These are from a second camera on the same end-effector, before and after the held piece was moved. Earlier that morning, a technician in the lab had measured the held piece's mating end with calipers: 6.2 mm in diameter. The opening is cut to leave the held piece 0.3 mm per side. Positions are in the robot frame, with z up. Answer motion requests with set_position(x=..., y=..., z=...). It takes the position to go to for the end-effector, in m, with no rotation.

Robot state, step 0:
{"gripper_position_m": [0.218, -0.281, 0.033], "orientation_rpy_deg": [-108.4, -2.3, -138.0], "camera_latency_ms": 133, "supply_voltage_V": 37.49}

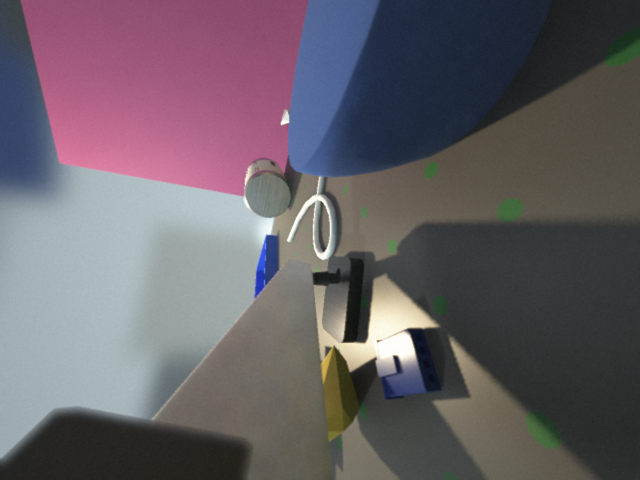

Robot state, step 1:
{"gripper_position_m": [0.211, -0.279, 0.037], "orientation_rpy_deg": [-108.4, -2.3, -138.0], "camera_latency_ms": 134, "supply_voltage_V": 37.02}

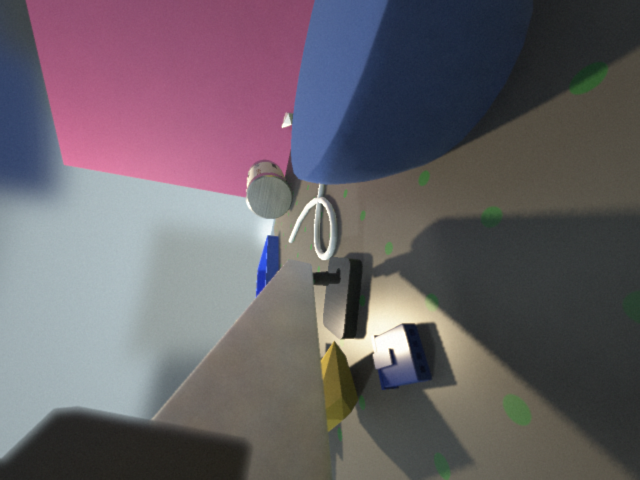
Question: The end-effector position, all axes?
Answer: [0.211, -0.279, 0.037]
